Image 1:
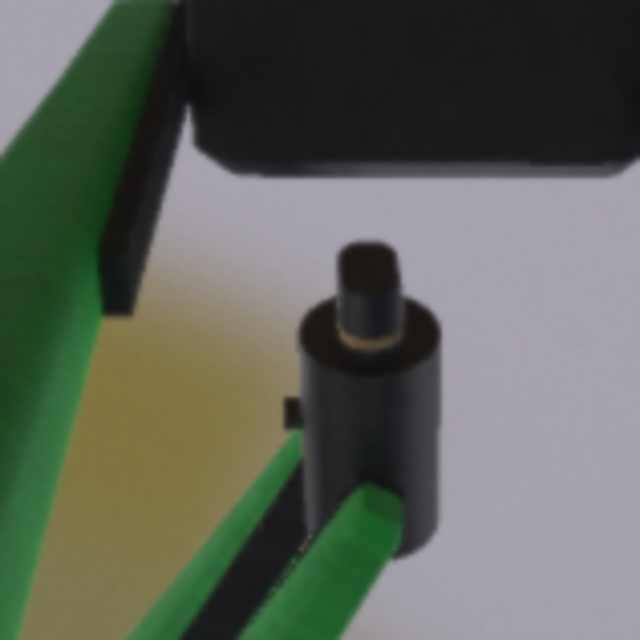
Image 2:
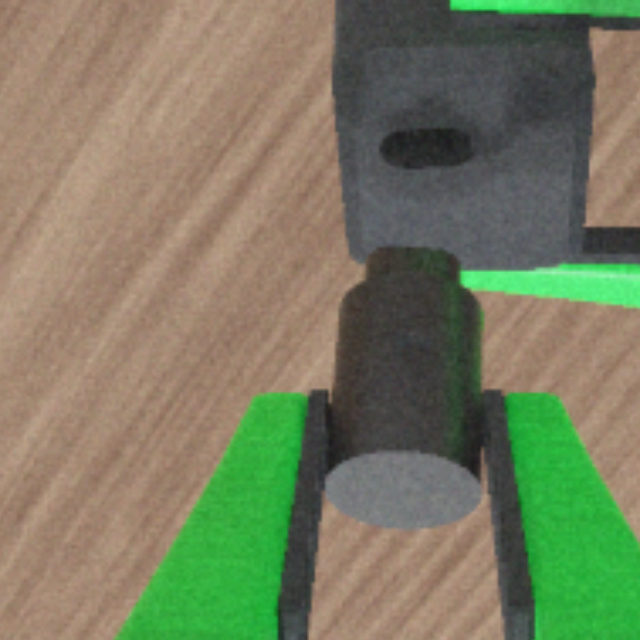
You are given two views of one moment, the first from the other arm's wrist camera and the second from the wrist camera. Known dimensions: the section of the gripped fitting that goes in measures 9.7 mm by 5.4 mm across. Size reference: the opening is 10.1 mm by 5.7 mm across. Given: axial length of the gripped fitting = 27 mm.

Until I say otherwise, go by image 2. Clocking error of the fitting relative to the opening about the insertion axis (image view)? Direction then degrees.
CW 5 deg
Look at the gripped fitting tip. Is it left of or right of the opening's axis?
Left
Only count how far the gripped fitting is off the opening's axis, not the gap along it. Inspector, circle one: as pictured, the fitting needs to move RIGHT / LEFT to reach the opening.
Right
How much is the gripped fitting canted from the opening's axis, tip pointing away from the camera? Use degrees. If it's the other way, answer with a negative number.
0
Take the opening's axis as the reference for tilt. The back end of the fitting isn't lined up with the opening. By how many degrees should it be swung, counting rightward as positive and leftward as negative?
+2°
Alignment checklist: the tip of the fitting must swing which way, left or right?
left
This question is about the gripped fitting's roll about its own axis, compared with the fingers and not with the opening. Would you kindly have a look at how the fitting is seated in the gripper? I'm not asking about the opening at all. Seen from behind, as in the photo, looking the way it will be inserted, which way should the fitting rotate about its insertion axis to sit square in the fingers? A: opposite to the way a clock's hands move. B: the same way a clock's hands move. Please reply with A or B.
A
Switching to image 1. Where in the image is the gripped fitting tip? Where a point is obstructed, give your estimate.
[368, 267]
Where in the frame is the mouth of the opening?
[366, 93]
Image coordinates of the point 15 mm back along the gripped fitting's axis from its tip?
[370, 410]
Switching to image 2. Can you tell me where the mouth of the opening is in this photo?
[427, 149]
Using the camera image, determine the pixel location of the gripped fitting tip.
[413, 264]
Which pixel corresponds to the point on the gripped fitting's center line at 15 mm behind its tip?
[408, 384]
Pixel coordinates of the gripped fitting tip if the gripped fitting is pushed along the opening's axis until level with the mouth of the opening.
[412, 149]
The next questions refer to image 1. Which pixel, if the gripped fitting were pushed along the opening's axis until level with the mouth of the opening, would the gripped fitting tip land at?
[367, 86]
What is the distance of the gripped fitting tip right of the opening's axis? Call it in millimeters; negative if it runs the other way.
+0.1
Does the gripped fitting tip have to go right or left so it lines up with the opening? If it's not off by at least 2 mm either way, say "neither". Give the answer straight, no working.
neither
